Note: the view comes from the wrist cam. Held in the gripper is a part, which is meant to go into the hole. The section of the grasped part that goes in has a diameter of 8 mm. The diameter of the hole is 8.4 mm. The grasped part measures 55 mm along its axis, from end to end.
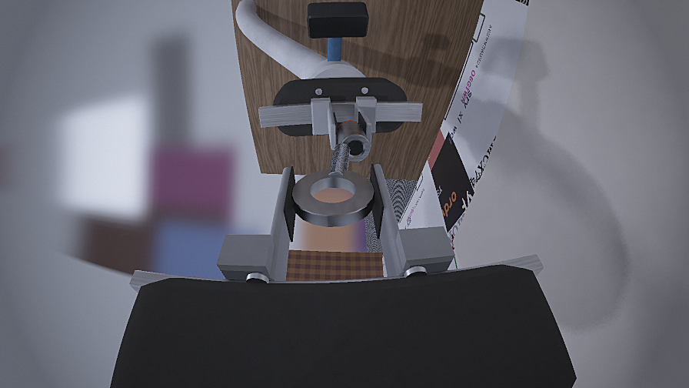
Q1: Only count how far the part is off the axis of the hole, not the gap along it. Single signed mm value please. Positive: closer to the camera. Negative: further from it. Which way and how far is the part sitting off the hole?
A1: 2.0

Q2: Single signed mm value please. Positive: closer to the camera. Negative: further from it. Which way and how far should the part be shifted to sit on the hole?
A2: -2.0

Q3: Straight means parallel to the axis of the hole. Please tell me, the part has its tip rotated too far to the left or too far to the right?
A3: Too far to the right.

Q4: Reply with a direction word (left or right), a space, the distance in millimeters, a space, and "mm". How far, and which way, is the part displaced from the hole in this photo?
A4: left 6.5 mm

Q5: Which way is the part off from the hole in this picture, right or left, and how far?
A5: Left, 6.5 mm
